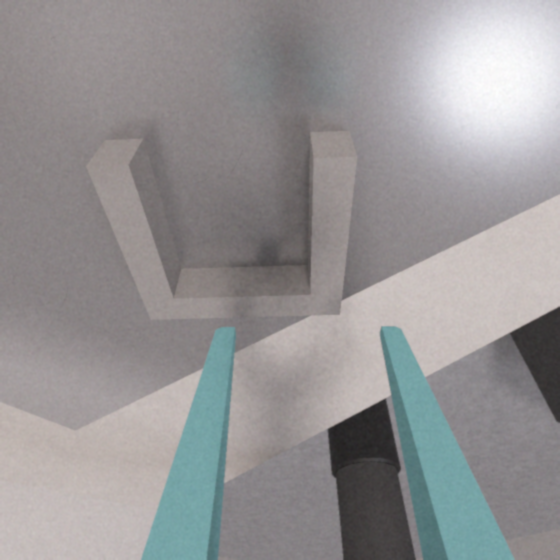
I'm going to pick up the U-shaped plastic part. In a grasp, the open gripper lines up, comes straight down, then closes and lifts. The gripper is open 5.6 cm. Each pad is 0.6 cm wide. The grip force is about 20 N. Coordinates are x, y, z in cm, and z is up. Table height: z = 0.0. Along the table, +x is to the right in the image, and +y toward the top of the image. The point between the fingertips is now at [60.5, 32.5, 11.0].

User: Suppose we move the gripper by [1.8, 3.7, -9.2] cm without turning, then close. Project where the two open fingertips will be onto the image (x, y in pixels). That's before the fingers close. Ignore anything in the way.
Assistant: [280, 133] and [395, 132]

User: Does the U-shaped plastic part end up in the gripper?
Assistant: No.

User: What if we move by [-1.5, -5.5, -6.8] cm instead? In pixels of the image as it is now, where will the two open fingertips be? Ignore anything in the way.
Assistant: [227, 298] and [319, 297]

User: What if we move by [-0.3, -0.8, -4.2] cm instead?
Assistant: [236, 271] and [353, 270]

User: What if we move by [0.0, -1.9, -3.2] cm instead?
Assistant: [243, 302] and [360, 301]

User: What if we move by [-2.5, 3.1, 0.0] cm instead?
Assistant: [151, 273] and [320, 272]

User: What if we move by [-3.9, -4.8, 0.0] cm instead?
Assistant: [161, 393] and [279, 392]

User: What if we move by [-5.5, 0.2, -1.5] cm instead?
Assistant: [104, 300] and [240, 299]

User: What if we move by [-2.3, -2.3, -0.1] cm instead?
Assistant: [187, 363] and [317, 362]
